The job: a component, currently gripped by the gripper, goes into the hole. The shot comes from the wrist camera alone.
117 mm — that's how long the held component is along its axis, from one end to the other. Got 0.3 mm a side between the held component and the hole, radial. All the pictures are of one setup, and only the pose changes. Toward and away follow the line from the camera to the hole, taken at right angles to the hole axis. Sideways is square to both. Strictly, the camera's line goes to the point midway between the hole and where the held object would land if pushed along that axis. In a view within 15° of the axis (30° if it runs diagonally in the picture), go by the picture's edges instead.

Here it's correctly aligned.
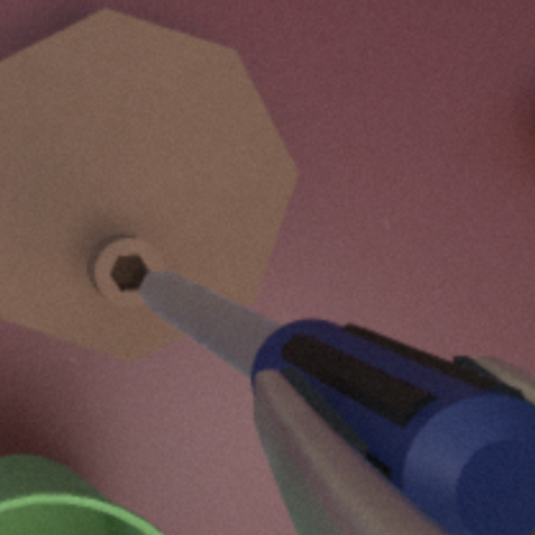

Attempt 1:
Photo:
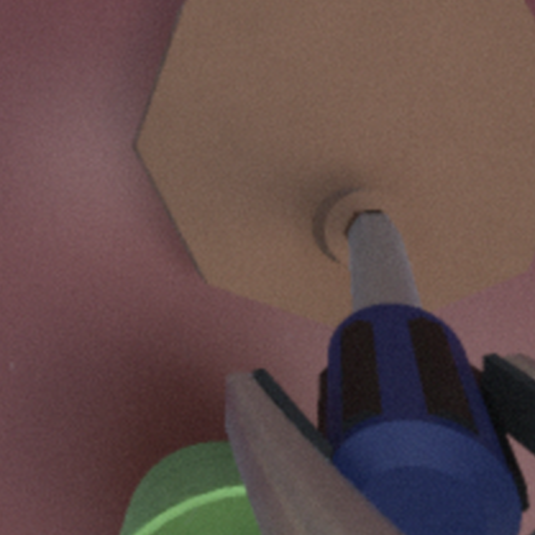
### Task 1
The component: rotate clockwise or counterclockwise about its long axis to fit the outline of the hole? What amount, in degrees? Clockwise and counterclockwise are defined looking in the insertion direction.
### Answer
counterclockwise, 3 degrees

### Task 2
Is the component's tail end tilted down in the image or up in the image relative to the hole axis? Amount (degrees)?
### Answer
down, 12 degrees

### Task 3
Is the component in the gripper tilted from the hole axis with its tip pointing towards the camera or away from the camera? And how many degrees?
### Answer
away, 12 degrees

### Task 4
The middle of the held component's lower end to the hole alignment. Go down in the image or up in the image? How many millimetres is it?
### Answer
down, 0.1 mm

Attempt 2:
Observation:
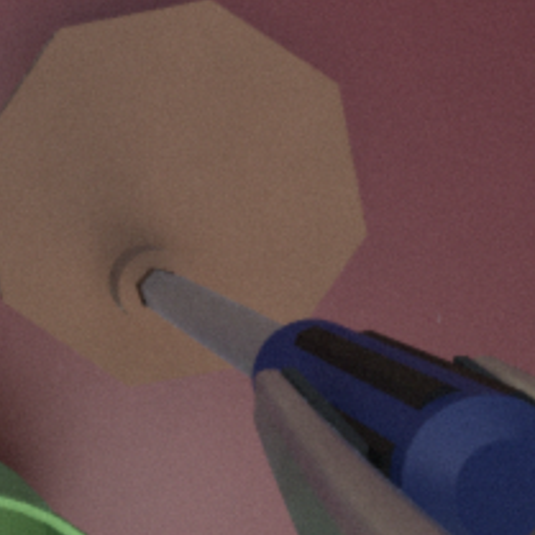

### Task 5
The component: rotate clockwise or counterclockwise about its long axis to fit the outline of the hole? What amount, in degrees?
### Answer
0 degrees

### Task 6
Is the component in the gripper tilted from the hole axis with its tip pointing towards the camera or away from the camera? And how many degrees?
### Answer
0 degrees

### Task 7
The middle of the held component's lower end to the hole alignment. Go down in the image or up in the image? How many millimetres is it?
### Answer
down, 0.2 mm
